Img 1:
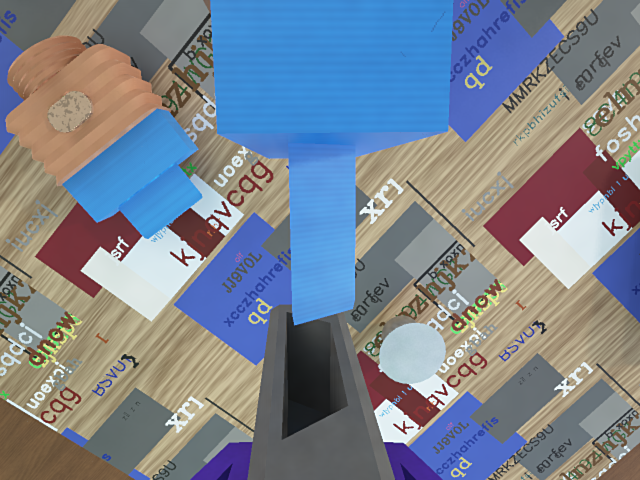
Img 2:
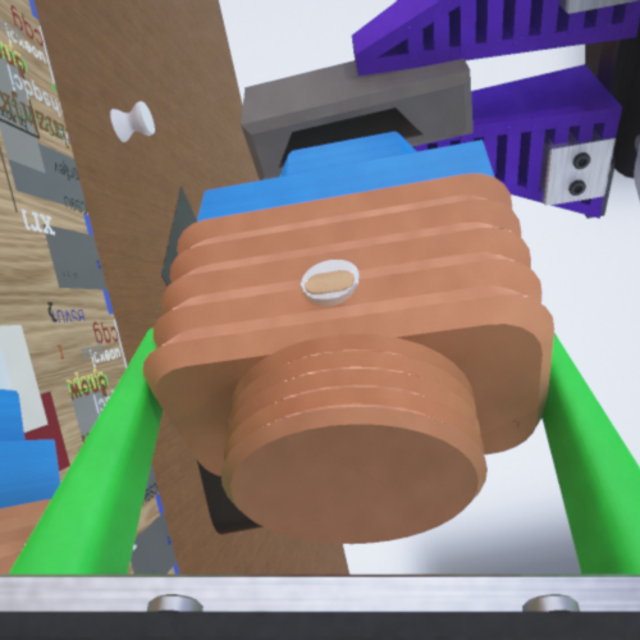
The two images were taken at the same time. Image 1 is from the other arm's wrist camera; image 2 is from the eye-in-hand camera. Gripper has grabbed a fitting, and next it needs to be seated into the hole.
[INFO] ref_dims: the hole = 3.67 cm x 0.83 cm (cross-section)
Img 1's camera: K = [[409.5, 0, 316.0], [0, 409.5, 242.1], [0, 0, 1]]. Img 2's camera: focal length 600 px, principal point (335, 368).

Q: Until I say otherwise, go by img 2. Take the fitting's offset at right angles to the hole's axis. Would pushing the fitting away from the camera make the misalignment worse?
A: No
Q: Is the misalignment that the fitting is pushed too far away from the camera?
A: No
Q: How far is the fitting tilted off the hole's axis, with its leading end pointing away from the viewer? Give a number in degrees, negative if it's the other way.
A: -1
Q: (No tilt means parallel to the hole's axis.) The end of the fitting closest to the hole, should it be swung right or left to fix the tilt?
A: It should be swung left.
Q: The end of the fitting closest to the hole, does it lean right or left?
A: It leans right.
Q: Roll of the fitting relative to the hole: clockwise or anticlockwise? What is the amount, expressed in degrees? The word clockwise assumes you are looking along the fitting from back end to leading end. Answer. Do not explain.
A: 1° clockwise
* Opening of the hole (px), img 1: (311, 357)
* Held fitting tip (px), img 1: (319, 284)
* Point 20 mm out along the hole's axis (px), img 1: (310, 231)
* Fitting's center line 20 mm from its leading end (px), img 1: (317, 148)
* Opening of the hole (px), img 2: (346, 136)
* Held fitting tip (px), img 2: (346, 155)
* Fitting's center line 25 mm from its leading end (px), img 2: (347, 220)
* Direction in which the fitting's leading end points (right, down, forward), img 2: [0.00, -0.75, 0.66]
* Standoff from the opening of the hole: 11.7 mm
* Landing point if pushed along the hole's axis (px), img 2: (342, 131)
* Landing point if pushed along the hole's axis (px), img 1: (319, 354)
